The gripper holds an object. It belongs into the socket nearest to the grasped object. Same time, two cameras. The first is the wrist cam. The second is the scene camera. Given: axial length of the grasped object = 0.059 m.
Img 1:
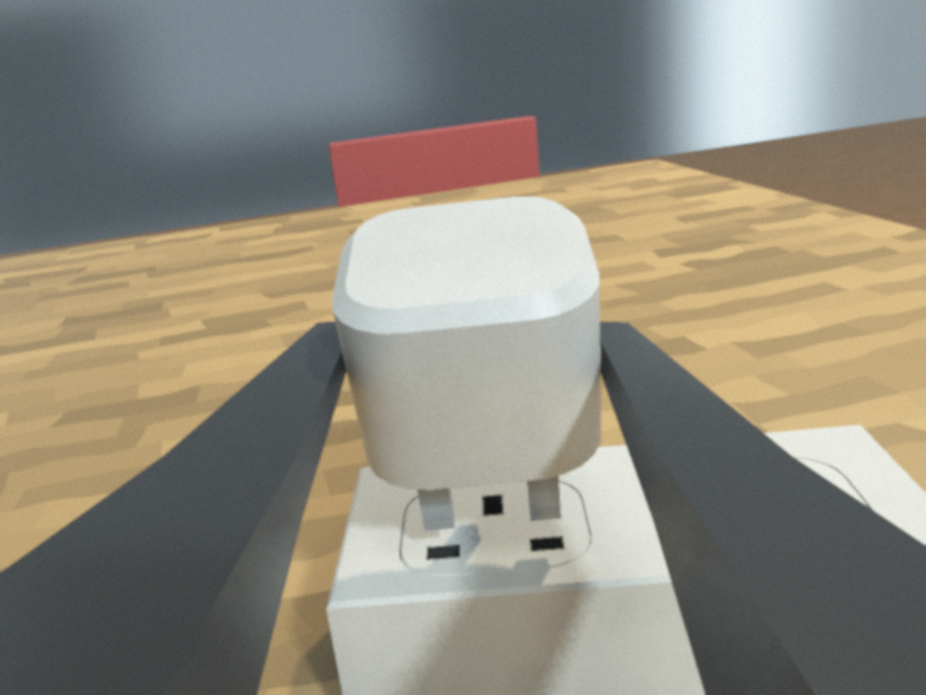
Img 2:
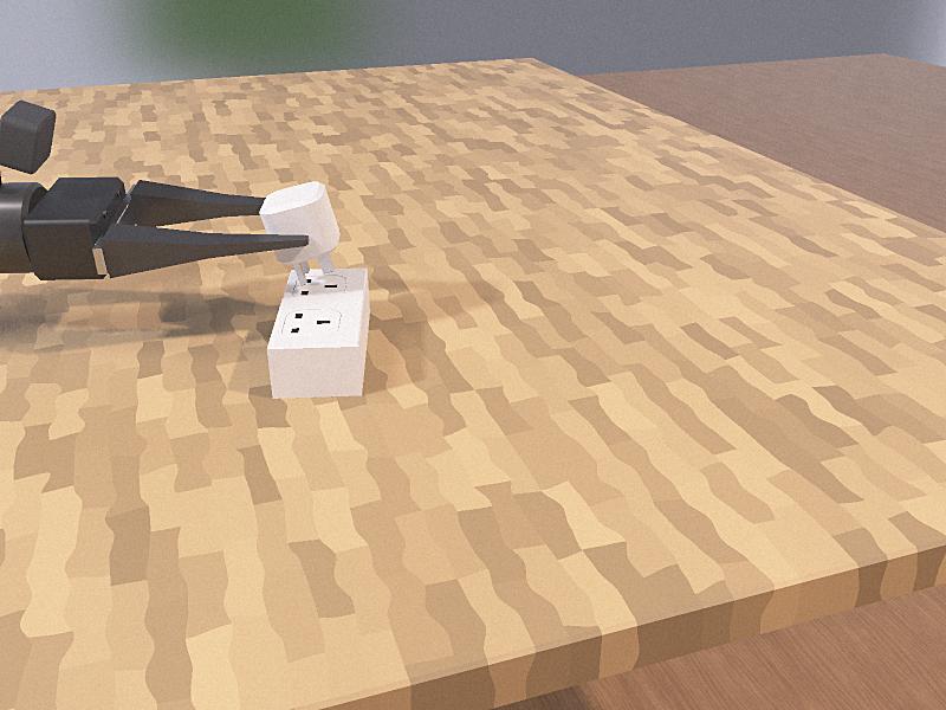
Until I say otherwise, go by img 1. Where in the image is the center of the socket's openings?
(493, 523)
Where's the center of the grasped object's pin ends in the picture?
(490, 487)
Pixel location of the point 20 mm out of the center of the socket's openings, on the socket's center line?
(485, 443)
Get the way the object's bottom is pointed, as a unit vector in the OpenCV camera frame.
[0.10, 0.82, 0.56]
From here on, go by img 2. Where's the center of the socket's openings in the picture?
(320, 286)
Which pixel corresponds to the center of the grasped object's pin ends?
(318, 274)
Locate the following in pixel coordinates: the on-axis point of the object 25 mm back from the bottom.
(307, 241)
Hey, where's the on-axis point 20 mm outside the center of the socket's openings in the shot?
(317, 259)
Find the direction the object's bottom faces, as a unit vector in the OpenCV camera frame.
[0.24, 0.86, 0.45]
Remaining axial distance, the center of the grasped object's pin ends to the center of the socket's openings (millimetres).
9.2 mm
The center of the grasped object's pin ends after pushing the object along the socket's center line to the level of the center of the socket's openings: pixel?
(319, 286)
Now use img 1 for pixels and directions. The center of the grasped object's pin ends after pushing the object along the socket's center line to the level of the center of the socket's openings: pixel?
(493, 523)
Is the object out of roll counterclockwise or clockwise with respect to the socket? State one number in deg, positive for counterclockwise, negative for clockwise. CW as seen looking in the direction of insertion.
0
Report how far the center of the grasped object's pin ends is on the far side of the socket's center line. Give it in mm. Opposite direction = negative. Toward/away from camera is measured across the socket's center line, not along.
-0.2
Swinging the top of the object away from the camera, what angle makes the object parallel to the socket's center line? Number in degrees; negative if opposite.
13
